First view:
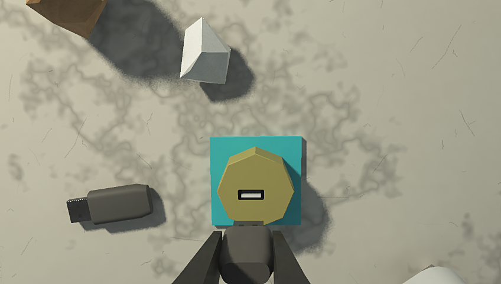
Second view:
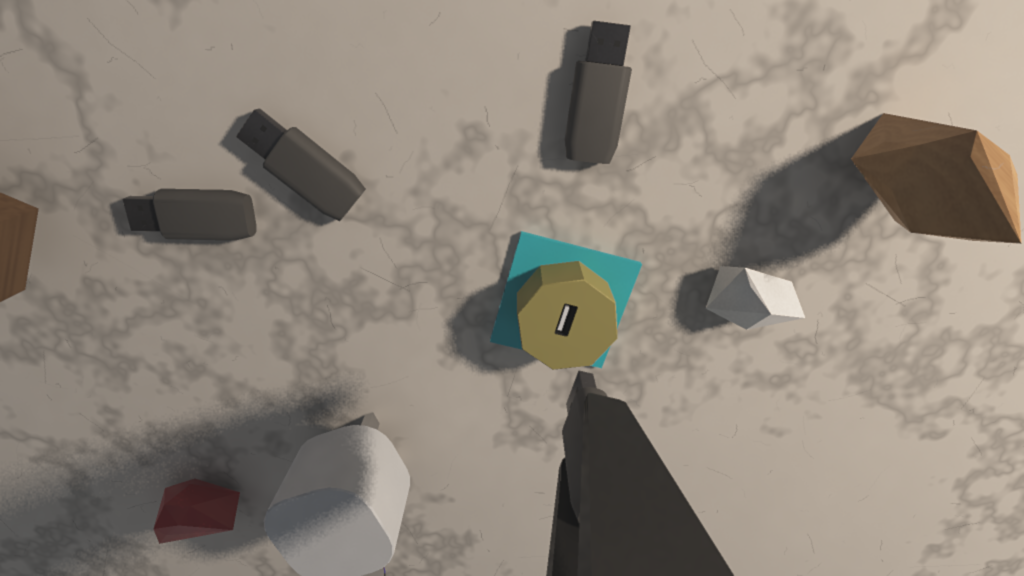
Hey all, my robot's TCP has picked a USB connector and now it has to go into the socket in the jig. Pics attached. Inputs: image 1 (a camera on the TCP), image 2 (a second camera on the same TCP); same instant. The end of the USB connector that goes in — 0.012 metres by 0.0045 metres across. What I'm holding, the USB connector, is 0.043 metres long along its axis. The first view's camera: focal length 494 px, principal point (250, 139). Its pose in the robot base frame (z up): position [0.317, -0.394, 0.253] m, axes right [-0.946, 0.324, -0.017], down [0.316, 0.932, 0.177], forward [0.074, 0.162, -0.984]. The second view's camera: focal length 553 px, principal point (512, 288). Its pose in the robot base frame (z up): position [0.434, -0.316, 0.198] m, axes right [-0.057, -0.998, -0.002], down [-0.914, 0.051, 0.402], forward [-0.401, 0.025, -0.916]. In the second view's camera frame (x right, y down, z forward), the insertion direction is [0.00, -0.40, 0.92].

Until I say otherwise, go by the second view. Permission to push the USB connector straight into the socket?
Yes. It's lined up and straight, so push it straight in.
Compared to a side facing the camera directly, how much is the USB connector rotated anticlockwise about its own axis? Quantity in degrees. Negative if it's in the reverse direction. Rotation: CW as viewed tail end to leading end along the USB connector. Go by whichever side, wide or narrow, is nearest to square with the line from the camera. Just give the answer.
-27
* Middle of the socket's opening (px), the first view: (250, 194)
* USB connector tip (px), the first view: (248, 225)
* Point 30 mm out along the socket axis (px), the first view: (249, 214)
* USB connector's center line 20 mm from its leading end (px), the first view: (247, 245)
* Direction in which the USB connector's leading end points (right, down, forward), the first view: [0.02, -0.18, 0.98]
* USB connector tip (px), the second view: (579, 388)
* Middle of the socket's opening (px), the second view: (566, 320)
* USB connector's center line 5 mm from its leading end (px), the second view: (581, 399)
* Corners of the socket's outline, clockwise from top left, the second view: (564, 303), (578, 306), (567, 337), (553, 333)
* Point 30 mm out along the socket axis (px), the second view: (574, 364)
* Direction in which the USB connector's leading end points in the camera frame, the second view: [0.00, -0.40, 0.92]
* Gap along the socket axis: 43.4 mm
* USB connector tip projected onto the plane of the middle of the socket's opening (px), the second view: (566, 319)
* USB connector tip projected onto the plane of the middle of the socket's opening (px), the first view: (250, 194)
